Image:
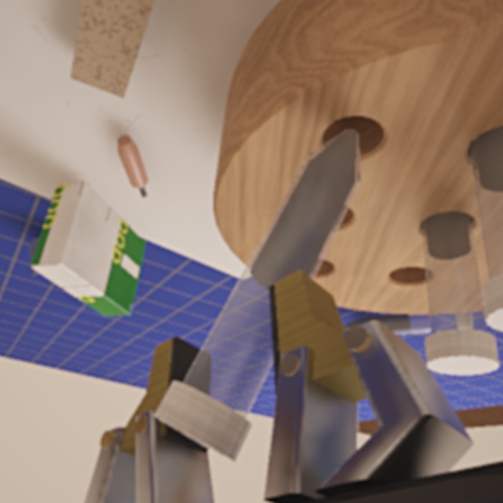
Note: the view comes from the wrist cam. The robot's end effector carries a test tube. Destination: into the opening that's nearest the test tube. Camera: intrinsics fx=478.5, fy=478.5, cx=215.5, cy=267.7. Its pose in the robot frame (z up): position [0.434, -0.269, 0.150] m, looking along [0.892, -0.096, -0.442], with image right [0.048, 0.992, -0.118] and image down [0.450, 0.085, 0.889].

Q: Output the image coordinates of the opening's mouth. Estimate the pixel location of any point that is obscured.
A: [352, 140]

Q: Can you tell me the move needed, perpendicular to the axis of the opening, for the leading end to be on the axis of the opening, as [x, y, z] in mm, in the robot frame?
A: [3.6, 1.1, 0.0]

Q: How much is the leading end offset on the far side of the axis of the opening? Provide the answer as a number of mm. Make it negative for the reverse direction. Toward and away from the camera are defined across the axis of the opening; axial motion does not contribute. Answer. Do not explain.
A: -3.8

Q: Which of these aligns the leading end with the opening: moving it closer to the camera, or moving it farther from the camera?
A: farther

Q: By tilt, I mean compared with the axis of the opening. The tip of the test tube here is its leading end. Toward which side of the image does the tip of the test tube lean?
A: Right

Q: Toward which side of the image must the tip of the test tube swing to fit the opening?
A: Left

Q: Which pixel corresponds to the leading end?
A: [351, 134]

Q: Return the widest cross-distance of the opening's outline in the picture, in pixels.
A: 62 px

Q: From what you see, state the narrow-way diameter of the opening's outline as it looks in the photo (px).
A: 41 px

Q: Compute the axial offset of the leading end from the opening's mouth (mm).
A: 0.9 mm

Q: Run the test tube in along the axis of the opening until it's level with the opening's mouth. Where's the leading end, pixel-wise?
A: [351, 131]

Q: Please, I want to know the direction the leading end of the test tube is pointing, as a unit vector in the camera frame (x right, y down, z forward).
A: [0.47, -0.82, 0.34]

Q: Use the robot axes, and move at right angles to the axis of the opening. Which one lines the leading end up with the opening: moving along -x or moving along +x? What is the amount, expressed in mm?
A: +x, 3.6 mm

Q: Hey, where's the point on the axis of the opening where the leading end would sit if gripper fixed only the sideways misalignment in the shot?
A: [352, 142]

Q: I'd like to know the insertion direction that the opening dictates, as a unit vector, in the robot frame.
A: [0.00, 0.00, -1.00]

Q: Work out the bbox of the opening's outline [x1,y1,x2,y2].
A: [322, 118, 384, 159]

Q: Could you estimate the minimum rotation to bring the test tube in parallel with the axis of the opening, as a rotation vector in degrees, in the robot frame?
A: [-21, -3, 0]

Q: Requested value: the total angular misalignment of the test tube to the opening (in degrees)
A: 21°
